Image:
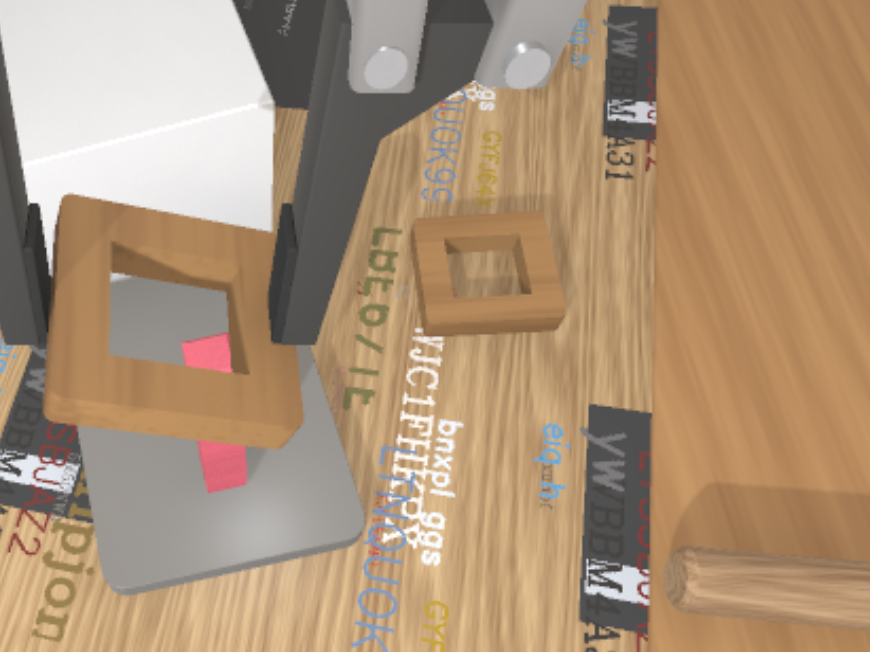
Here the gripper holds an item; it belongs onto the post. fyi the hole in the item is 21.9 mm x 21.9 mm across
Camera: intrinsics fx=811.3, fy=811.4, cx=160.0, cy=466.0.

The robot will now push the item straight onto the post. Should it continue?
Not yet. Tilt the item's upper end 22° left, pivoting on its leading end. Twist it 11° counterclockwise, as seen from its upper end. Shift the item 7.6 mm right and 14.7 mm to the far side. Then guide it straight on.
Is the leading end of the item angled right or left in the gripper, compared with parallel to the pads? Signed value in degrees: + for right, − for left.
-15
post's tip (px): (211, 354)
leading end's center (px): (166, 334)
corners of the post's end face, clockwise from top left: (188, 342), (225, 334), (234, 365), (196, 374)
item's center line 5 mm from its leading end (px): (174, 315)
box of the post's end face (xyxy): [188, 334, 234, 374]
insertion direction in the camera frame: [0.11, 0.41, 0.91]
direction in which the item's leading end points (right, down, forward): [-0.26, 0.44, 0.86]
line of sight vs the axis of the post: 32°
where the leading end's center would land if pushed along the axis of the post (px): (182, 422)
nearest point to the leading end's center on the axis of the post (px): (201, 256)
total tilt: 22°
